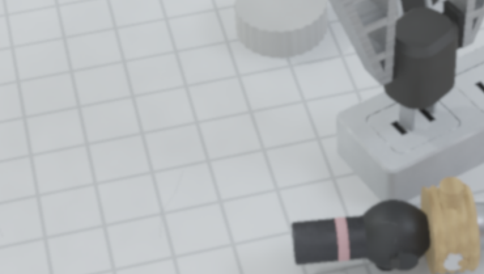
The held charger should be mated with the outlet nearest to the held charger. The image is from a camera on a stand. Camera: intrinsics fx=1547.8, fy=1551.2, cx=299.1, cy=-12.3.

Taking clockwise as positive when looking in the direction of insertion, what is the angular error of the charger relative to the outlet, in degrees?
-14°

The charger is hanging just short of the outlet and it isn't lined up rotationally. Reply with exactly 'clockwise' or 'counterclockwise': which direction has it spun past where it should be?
counterclockwise

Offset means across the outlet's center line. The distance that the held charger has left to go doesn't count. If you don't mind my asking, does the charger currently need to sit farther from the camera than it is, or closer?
closer

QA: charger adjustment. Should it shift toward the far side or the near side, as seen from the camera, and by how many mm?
Near side, 1 mm

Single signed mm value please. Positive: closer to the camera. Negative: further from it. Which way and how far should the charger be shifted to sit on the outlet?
1

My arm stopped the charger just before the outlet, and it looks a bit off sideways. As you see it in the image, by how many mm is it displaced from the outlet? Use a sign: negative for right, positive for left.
-2 mm

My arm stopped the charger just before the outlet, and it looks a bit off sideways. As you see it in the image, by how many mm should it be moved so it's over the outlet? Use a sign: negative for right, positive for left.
+2 mm

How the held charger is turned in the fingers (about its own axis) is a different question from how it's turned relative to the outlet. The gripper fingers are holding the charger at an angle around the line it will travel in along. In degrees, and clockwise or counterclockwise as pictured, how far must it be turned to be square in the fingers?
14 degrees, clockwise

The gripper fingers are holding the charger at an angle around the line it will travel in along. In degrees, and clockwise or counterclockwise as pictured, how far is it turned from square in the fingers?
14 degrees, counterclockwise

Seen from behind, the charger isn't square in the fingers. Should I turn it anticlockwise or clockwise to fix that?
clockwise
